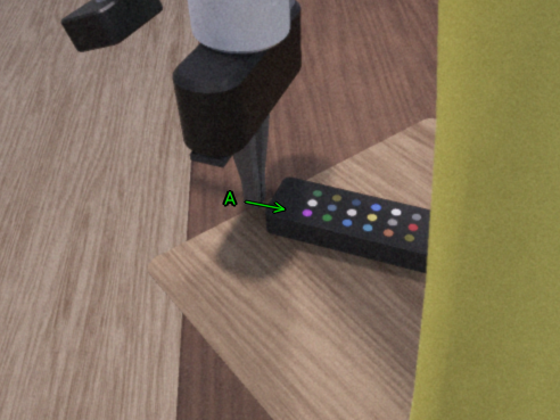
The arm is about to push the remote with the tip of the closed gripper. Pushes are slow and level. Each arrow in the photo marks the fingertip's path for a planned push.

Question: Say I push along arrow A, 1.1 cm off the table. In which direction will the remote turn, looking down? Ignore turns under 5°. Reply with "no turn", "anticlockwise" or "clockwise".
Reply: no turn
